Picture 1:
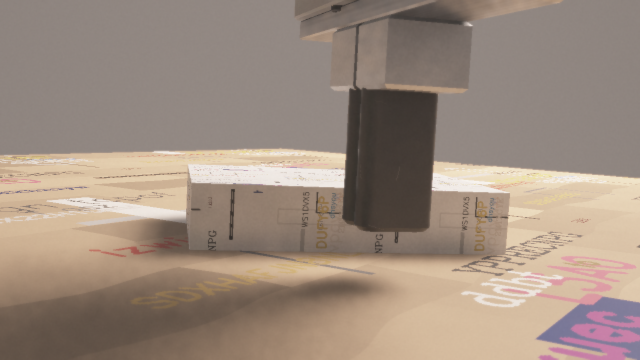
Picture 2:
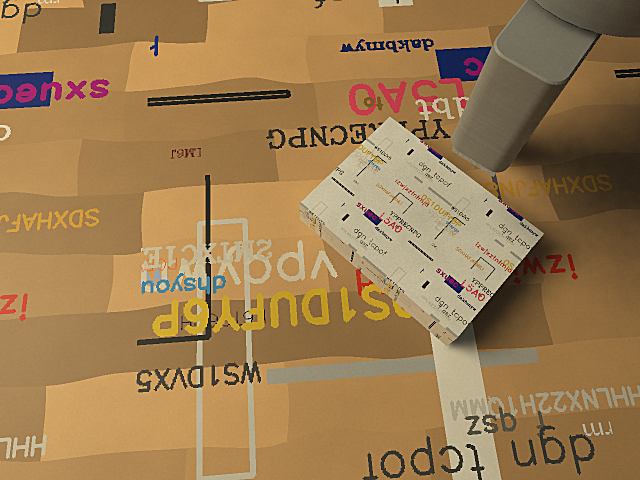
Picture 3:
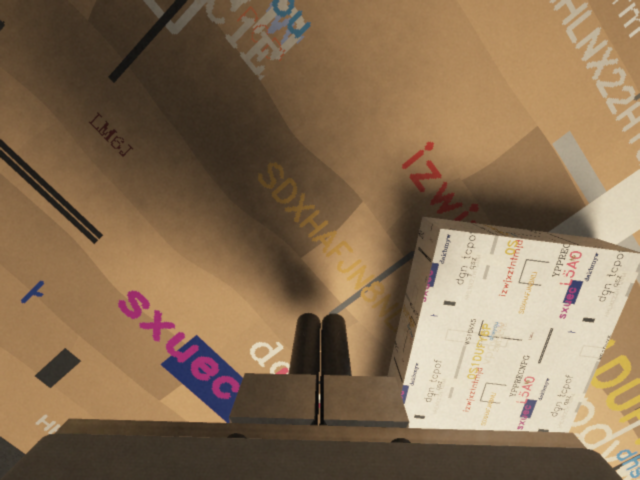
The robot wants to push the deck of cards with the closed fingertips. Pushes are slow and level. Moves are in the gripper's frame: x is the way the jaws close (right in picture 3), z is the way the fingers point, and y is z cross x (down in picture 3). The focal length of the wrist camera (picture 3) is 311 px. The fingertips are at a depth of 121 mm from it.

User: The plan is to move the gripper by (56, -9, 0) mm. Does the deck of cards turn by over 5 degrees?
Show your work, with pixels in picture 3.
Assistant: The push goes from (320, 334) to (469, 318).
In picture 3, it goes mostly right.
The center of mass is at (488, 350). Projected to the push's height, it's at (493, 355).
The push's line passes above the center of mass.
Pushing right, above the center of mass, turns it clockwise.
Answer: Yes

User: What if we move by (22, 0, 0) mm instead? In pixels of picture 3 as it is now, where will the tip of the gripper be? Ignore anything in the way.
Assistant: (377, 335)
